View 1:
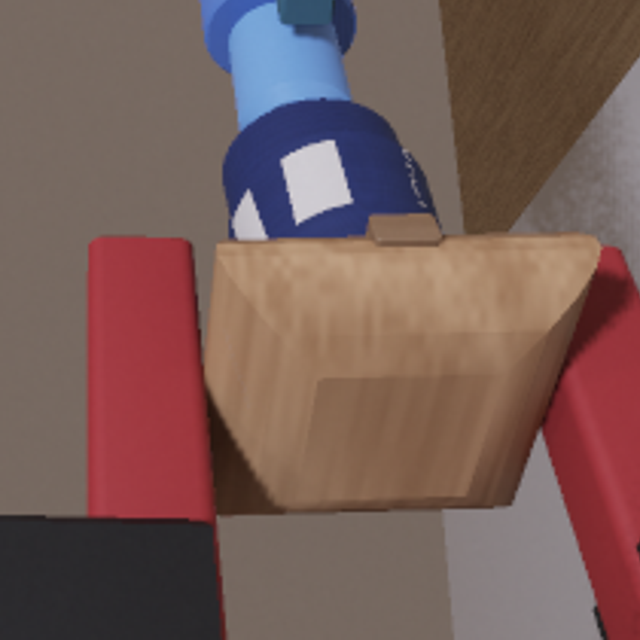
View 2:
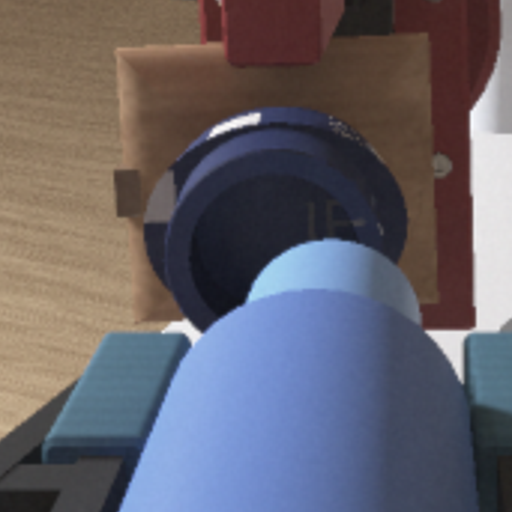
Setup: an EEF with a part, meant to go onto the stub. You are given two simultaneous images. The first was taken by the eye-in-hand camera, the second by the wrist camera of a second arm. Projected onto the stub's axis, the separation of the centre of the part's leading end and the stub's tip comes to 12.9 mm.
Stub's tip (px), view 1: (299, 132)
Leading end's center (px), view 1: (310, 165)
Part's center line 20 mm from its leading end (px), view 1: (347, 284)
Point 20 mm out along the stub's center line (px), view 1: (320, 244)
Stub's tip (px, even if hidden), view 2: (333, 313)
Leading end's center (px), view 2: (274, 255)
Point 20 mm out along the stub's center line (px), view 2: (344, 239)
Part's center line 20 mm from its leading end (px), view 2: (278, 205)
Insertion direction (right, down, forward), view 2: [0.00, 0.18, -0.98]
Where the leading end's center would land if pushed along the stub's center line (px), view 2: (260, 305)
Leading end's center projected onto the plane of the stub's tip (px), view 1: (297, 96)
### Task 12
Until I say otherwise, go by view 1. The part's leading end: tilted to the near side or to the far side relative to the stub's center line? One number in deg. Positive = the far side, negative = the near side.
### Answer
4.0
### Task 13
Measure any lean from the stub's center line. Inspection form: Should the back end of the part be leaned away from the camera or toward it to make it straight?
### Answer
The back end should be leaned 4.0° away from the camera.
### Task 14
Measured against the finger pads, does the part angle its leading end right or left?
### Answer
Left
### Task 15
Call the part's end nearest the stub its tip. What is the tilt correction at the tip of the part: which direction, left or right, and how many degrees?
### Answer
Right, 4.6°
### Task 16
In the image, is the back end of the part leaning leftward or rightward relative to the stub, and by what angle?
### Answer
Rightward, 4.6°
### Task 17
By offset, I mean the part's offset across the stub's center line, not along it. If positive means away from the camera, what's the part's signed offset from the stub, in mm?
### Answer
-7 mm
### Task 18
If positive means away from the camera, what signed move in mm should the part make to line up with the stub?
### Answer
+7 mm
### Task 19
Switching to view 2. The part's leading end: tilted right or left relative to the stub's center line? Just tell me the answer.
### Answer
Right
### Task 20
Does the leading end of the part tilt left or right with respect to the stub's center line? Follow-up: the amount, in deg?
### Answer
Right, 4.0°
